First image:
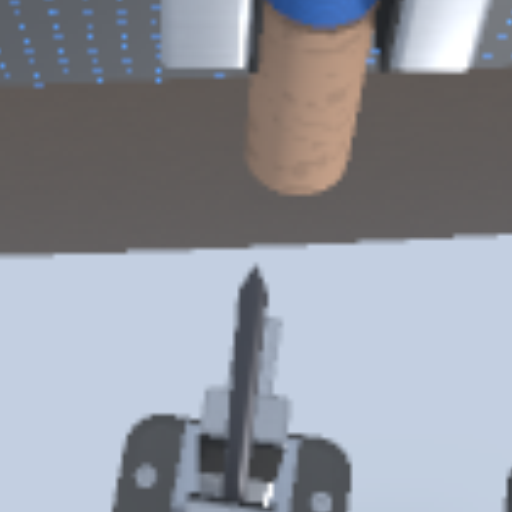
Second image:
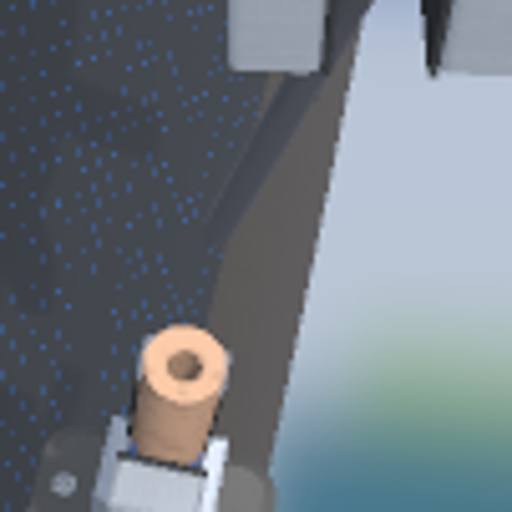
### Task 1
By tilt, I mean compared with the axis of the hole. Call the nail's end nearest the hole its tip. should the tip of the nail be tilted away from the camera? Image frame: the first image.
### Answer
no

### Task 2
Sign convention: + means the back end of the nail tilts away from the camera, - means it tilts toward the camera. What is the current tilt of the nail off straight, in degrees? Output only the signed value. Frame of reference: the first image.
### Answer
-9

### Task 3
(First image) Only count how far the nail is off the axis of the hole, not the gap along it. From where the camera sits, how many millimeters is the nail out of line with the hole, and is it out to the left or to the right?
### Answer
3.1 mm, to the left

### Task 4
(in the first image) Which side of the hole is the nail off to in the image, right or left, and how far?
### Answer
Left, 3.1 mm
